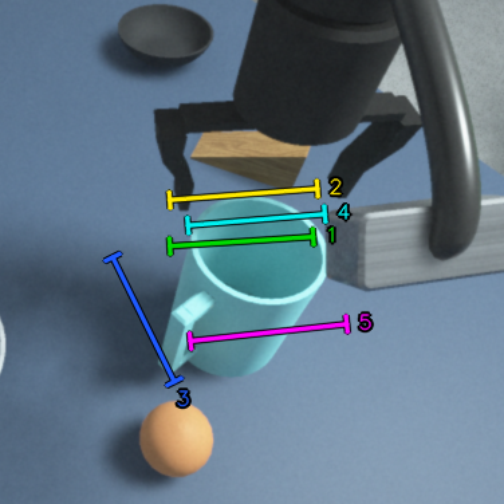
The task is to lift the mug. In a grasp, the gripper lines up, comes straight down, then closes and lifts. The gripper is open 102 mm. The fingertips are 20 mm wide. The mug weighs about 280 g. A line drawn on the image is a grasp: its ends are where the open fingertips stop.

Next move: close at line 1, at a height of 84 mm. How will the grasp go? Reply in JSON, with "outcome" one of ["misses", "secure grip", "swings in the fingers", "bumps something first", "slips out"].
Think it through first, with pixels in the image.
Open fingertips: (169, 246) and (313, 236)
Way in: clear.
The fingers overlap it by 20 mm from their tips.
Width at the pads: 82 mm
Once gripped, the pads press on it about 5° from head-on.
Weight: about 280 g
Center of mass: (231, 301), 25 mm horizontally from the middle of where it's gripped
The pads can hold that.
Answer: {"outcome": "secure grip"}
